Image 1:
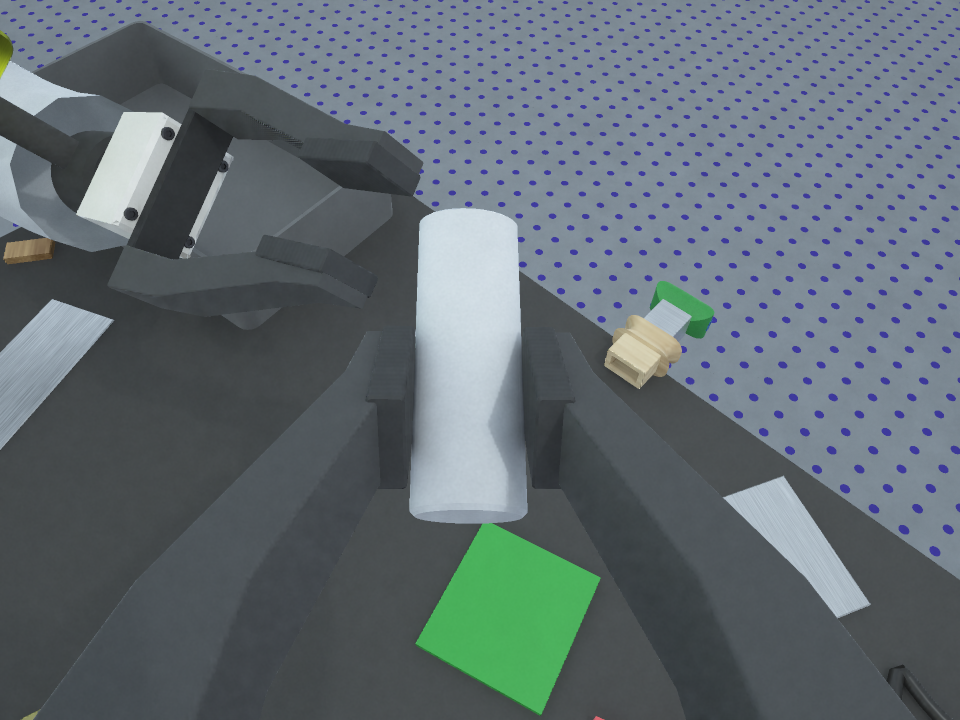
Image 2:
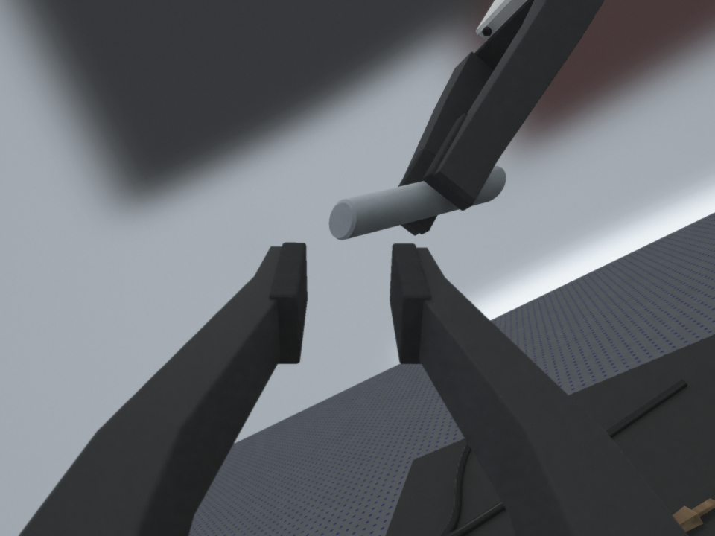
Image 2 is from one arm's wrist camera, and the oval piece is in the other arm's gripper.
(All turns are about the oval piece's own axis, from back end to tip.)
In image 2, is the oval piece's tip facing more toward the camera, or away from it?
toward
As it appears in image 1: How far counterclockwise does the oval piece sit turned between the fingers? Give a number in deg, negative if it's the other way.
-3.2
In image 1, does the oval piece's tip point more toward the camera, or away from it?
away
